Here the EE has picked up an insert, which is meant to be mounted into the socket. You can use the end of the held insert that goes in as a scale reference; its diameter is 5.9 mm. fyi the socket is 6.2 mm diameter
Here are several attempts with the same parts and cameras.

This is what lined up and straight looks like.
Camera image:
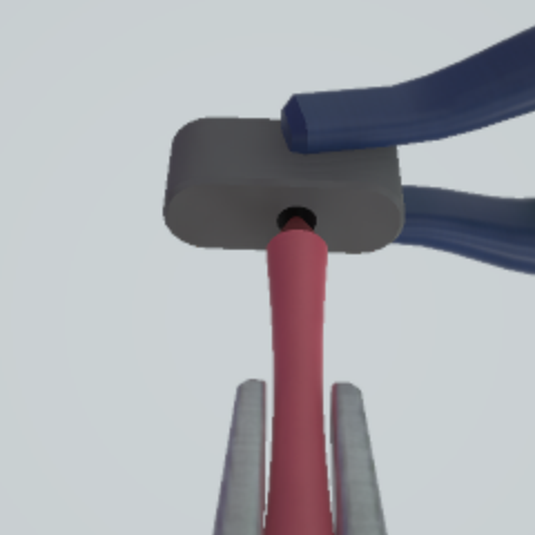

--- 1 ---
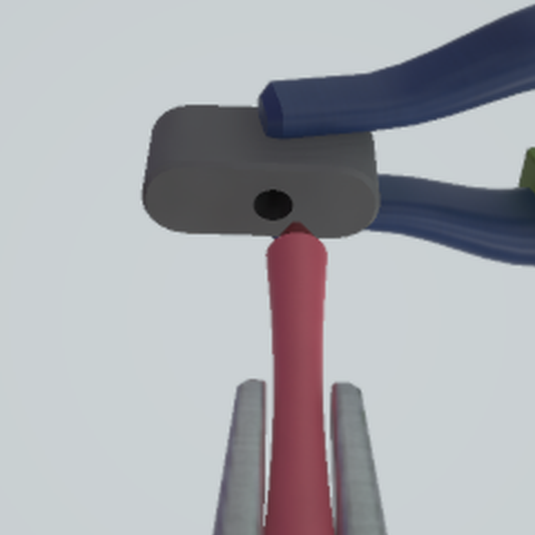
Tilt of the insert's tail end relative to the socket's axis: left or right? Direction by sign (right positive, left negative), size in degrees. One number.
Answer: 0

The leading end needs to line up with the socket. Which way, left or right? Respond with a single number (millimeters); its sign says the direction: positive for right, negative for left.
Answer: -3.6

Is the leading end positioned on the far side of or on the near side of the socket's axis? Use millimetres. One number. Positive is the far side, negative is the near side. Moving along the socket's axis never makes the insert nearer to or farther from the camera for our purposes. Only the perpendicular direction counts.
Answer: 1.1
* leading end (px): (296, 227)
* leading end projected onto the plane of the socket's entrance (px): (296, 210)

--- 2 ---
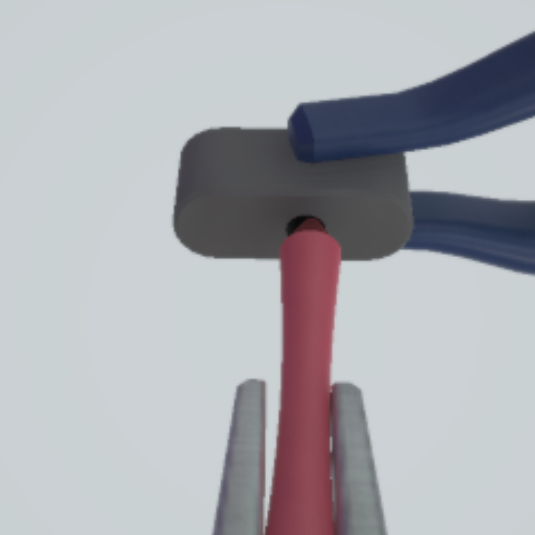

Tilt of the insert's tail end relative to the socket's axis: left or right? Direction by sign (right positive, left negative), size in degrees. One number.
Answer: -2

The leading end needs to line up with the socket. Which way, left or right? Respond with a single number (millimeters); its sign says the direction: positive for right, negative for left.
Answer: -0.9

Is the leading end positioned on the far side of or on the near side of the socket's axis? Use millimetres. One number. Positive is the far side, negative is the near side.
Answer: -1.4
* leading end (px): (311, 223)
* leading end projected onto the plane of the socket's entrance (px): (311, 223)

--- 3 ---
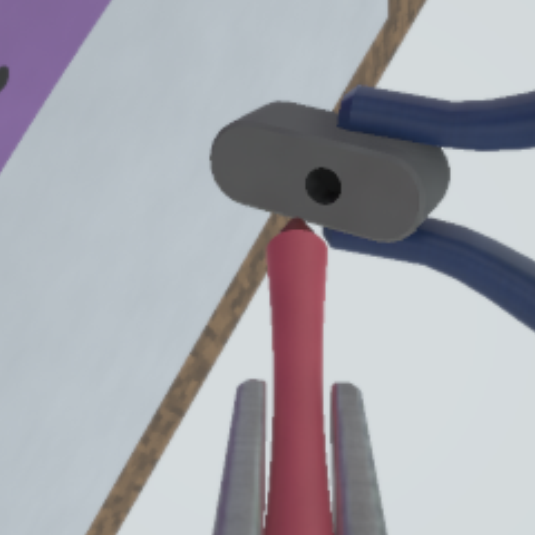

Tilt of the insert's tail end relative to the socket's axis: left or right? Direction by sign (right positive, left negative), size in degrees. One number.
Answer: 21

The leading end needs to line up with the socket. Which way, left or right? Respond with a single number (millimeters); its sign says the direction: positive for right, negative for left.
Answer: 0.9

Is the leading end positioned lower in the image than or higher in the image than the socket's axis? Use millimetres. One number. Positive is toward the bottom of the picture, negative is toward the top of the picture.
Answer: 3.4
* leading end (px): (296, 222)
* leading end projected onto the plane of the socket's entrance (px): (317, 205)

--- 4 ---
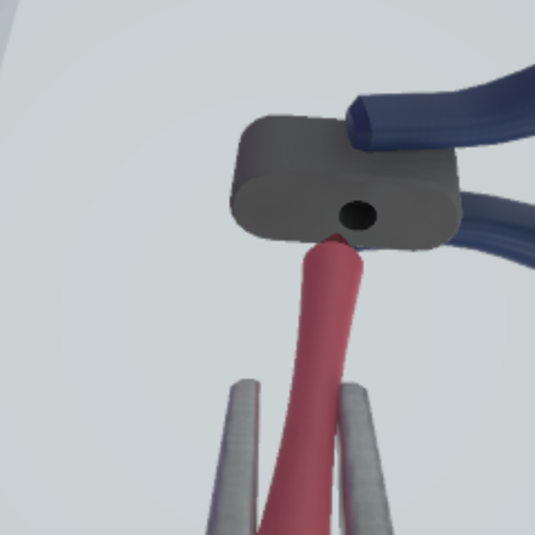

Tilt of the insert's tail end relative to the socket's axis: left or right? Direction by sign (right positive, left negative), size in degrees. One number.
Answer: -3

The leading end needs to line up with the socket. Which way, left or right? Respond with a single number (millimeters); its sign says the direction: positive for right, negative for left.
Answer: 3.2

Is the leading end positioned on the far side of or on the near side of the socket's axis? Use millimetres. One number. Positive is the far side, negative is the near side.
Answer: -0.3
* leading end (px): (336, 239)
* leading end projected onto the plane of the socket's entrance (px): (337, 214)

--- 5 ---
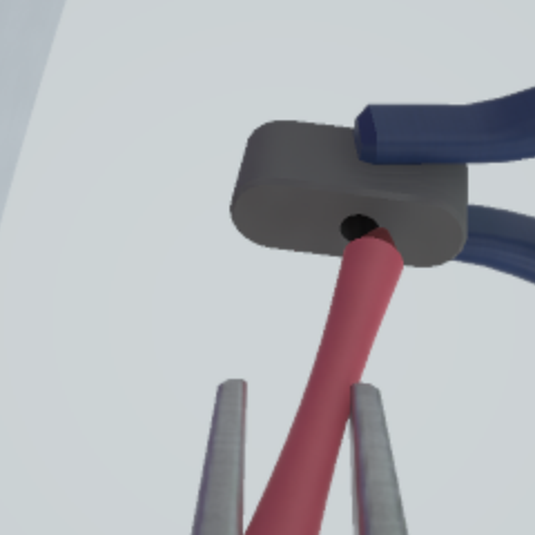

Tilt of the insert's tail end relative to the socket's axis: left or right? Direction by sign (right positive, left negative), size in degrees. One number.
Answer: -8

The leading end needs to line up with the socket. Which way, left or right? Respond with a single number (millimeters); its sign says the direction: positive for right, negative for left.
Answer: -3.5

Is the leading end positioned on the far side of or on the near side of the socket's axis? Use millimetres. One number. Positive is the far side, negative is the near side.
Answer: -1.4
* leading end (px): (382, 233)
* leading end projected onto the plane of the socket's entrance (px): (382, 225)
